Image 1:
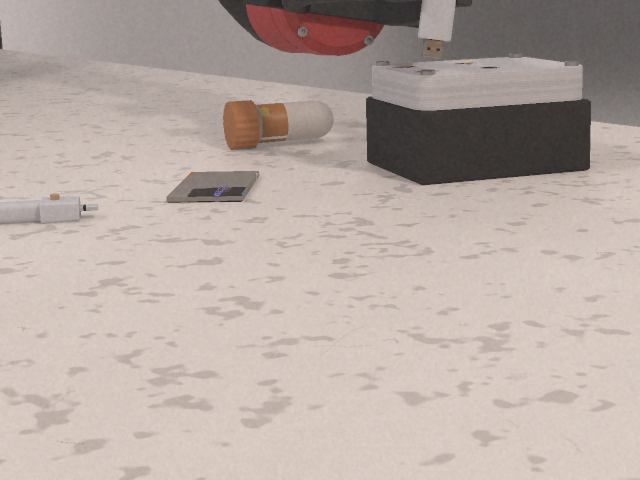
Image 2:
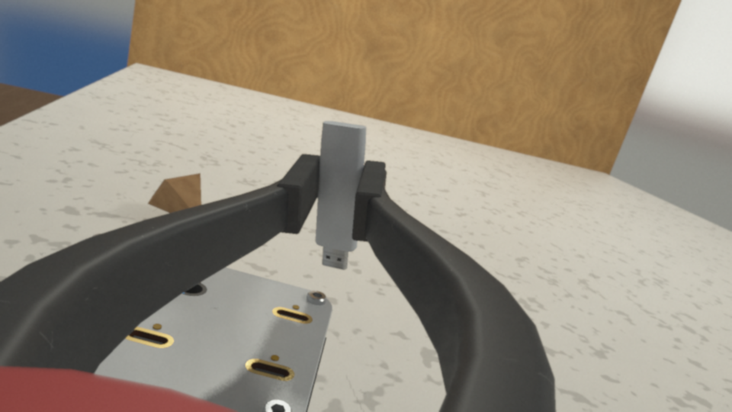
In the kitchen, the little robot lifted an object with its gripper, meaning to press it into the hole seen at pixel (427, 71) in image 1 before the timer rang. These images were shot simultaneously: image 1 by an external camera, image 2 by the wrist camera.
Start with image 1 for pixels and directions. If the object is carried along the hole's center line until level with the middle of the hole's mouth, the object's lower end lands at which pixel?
[432, 76]

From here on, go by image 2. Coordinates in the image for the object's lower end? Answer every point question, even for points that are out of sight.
[334, 266]

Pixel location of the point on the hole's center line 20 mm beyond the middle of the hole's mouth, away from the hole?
[309, 249]

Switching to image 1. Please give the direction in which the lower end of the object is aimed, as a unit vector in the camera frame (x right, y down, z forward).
[-0.11, 0.99, 0.12]

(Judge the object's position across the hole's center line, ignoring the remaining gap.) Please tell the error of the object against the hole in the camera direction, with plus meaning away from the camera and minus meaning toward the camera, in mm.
-23 mm

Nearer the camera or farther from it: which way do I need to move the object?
Farther from it.

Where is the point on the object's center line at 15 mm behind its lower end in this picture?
[436, 19]

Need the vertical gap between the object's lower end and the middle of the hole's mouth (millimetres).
7

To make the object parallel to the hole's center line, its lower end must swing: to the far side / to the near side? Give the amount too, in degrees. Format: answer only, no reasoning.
7° to the far side

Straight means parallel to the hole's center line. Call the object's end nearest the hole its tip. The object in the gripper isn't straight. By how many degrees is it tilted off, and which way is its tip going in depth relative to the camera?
7°, tip toward the camera

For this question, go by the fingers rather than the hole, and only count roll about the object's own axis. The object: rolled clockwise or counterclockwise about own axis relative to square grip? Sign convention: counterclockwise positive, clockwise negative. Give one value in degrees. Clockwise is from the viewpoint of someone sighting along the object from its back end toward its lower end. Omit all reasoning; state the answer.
-13

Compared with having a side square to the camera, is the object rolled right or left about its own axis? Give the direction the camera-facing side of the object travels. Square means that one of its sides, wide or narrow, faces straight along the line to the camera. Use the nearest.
right

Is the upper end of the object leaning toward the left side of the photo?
No

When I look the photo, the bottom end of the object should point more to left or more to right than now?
right

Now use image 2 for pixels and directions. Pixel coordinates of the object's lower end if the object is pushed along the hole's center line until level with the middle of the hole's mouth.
[328, 287]

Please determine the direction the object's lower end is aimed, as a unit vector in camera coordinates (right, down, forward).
[-0.09, 0.94, 0.34]

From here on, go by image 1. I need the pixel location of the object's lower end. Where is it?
[431, 57]

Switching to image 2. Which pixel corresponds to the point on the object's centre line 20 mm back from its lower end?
[338, 205]

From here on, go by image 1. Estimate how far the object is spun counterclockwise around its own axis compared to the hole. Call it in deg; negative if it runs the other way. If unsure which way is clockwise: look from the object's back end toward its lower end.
-13

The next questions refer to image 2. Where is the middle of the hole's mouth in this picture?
[292, 315]

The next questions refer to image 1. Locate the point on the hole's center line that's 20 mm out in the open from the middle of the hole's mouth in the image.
[426, 22]

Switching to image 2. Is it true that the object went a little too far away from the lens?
Yes

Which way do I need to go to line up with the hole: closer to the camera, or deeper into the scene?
Closer to the camera.

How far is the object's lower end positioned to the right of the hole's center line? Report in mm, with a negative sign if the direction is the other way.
8

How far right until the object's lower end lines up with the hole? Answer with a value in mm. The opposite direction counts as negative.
-8
